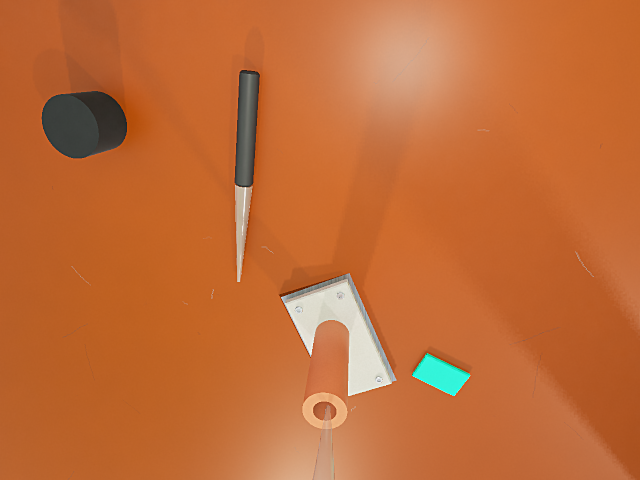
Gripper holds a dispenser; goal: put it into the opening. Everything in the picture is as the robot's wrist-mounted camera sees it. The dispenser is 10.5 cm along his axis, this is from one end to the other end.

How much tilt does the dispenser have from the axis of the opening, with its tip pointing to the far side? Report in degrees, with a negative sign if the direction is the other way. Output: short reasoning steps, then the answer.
Tip at (328, 407)
30 mm back along its center line: (325, 456)
If it were straight, that would be at (322, 470)
The difference has a component of 13.1 px to the near side
At about 2.3 px/mm, that's 13.1 / 2.3 = 5.7 mm
Its rear end leans asin(5.7 / 30) = 11° that way, so its tip points to the far side
Final answer: +11

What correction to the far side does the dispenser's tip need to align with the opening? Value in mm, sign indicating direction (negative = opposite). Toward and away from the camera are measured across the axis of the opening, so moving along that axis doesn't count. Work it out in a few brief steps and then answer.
Tip at (328, 407), opening at (324, 411)
Gap along the axis ≈ 0.3 mm
Pushed straight in, it lands at (328, 406)
Its miss has a component of 5.0 px to the near side
Scale that way ≈ 2.01 px/mm
Offset = 5.0 / 2.01 = 2.5 mm
Final answer: +2.5

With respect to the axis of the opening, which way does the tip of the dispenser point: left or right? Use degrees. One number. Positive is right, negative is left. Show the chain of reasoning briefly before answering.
Tip at (328, 407)
30 mm back along its center line: (325, 456)
If it were straight, that would be at (322, 470)
The difference has a component of 1.3 px right
At about 3.02 px/mm, that's 1.3 / 3.02 = 0.4 mm
Its rear end leans asin(0.4 / 30) = 1° that way, so its tip points left
Final answer: -1

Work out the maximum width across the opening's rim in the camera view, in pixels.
24

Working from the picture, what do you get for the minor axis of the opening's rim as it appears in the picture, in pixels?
19

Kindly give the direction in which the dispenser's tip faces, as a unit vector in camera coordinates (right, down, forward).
[0.06, -0.15, 0.99]

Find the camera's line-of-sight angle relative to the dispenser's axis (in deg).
30

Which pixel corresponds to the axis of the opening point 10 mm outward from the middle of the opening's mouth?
(322, 429)
